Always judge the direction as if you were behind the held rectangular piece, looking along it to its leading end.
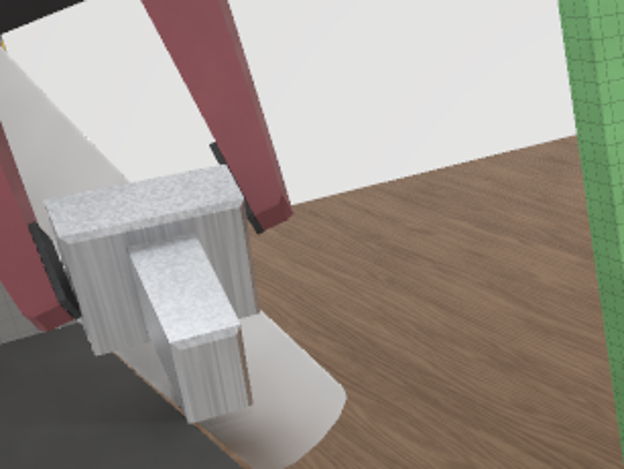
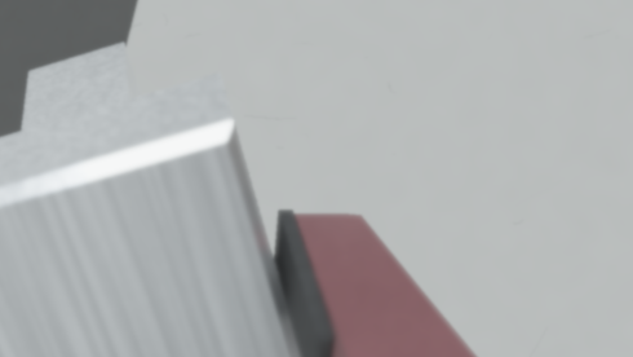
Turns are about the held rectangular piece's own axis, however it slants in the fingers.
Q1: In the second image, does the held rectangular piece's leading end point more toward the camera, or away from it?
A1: Away
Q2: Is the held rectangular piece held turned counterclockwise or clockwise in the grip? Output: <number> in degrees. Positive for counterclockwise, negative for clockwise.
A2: 18
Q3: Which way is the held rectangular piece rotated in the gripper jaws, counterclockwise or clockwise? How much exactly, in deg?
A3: 18° counterclockwise
